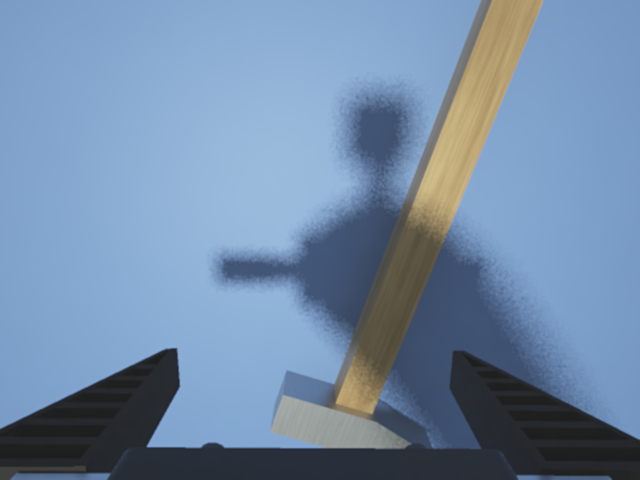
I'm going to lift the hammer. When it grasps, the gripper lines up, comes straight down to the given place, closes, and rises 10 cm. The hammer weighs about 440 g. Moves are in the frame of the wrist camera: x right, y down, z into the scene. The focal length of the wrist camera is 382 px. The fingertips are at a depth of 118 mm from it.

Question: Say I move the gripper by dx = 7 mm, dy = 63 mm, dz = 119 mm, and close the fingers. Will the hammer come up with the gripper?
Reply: Yes

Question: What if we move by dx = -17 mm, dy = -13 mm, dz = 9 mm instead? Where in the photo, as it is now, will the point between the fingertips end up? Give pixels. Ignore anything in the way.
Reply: (264, 320)

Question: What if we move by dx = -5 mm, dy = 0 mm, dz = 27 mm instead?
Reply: (302, 344)
